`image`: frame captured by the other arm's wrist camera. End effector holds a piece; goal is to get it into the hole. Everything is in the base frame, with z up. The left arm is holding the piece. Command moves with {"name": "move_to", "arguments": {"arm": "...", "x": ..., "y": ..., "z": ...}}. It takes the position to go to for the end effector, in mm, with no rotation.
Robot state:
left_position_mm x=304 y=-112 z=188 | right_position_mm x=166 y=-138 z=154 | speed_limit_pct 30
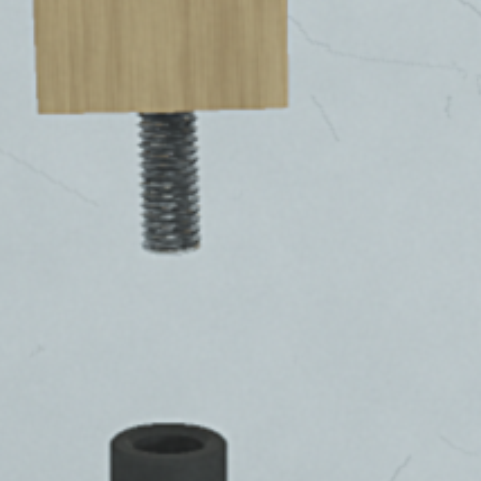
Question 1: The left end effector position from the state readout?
x=304 y=-112 z=188
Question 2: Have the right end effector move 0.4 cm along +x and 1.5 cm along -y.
{"name": "move_to", "arguments": {"arm": "right", "x": 170, "y": -153, "z": 154}}
